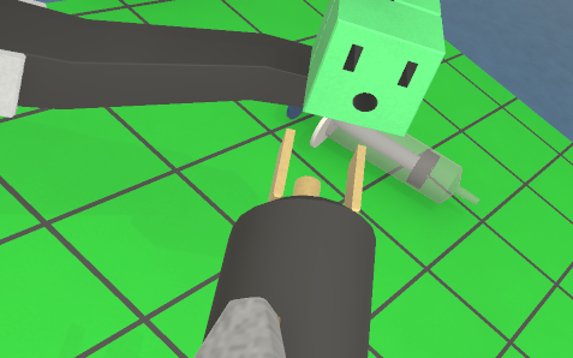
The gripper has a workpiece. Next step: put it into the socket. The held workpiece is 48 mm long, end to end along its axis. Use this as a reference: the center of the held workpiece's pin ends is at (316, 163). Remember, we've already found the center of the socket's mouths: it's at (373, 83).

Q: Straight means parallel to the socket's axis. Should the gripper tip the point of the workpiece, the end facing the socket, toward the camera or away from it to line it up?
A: Away from it
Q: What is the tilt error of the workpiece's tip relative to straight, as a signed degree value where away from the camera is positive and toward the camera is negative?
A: -7°
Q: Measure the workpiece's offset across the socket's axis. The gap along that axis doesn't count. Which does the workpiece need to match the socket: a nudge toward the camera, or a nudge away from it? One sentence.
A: It needs a nudge away from the camera.
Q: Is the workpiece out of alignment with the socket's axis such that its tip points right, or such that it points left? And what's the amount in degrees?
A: Right, 2°
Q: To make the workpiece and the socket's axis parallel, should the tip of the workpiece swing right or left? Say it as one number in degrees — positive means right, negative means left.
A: -2
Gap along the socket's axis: 30.9 mm
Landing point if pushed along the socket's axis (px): (327, 69)
